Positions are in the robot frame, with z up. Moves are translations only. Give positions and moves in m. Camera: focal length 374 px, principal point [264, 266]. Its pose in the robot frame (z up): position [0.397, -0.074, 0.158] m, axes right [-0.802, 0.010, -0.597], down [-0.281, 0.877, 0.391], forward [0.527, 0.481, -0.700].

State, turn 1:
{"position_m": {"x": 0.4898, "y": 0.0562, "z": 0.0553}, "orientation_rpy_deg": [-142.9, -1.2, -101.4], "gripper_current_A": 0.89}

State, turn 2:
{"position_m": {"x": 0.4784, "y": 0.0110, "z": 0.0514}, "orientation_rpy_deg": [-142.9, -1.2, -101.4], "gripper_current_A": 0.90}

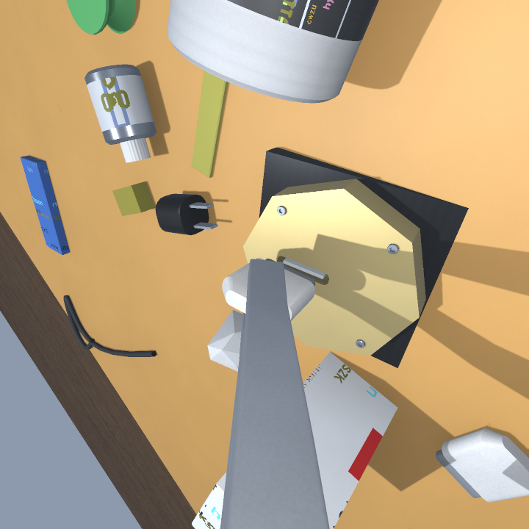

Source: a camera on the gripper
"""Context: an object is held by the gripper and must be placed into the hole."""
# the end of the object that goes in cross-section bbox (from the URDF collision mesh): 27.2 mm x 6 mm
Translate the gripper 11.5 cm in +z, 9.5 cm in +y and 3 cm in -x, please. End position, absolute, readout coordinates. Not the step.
{"x": 0.4484, "y": 0.1060, "z": 0.1664}
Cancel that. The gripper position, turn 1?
{"x": 0.4898, "y": 0.0562, "z": 0.0553}
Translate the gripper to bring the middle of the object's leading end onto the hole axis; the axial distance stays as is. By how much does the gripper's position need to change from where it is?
{"x": -0.0037, "y": 0.0005, "z": -0.0004}
